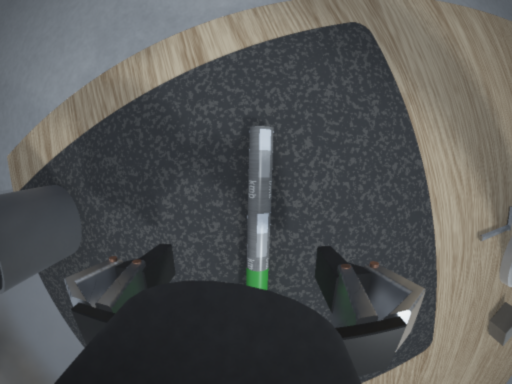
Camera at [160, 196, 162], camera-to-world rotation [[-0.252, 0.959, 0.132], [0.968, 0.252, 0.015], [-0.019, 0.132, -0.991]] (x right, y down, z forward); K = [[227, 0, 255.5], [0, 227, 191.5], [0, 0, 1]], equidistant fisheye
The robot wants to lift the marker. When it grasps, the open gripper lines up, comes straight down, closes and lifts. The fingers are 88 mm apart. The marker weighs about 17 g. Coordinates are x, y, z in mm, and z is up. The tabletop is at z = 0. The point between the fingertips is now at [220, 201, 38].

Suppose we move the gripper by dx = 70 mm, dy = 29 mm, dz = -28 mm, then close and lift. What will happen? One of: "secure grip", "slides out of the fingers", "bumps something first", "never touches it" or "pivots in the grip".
never touches it

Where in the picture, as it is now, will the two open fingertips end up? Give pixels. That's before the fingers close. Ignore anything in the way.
[208, 324] and [310, 324]
